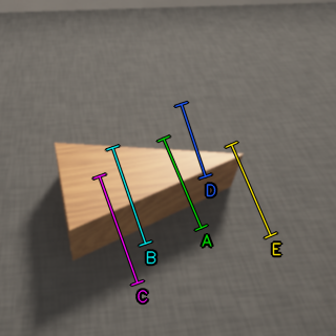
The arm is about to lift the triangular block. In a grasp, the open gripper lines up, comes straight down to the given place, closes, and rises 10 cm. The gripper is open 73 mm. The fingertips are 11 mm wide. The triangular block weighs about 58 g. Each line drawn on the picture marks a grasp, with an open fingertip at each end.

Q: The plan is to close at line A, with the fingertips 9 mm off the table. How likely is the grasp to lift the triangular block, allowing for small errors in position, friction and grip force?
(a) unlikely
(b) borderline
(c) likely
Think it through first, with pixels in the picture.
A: Open fingertips: (163, 138) and (201, 227)
Way in: clear.
The fingers overlap it by 20 mm from their tips.
Width at the pads: 21 mm
Once gripped, the pads press on it about 15° from head-on.
Weight: about 58 g
Center of mass: (124, 189), 37 mm horizontally from the middle of where it's gripped
The pads can hold that.
Answer: c
